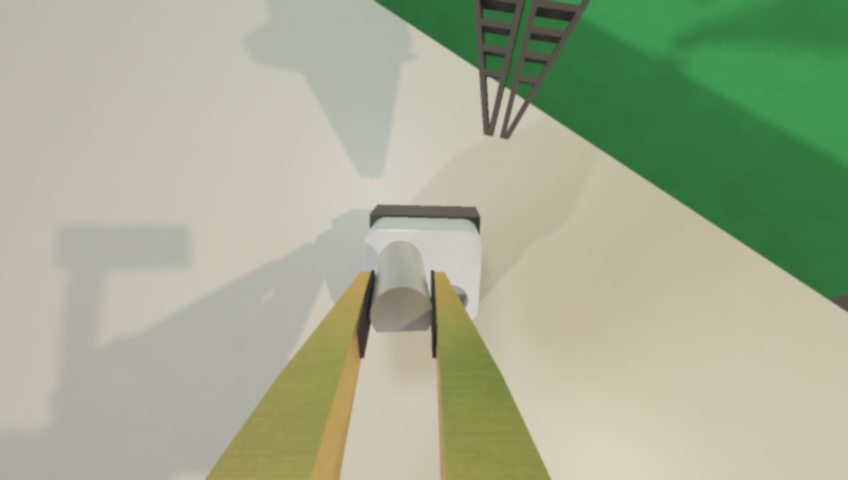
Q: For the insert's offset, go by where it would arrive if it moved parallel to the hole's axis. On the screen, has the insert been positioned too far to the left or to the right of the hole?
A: It has been positioned too far to the left.
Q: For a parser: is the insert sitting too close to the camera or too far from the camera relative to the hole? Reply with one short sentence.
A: It is too close to the camera.
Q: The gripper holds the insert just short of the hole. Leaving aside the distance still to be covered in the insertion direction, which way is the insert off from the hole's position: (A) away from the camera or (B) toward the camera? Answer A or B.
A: B
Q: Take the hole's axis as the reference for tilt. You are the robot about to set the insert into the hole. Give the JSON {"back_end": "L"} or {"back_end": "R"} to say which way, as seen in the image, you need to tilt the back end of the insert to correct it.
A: {"back_end": "L"}
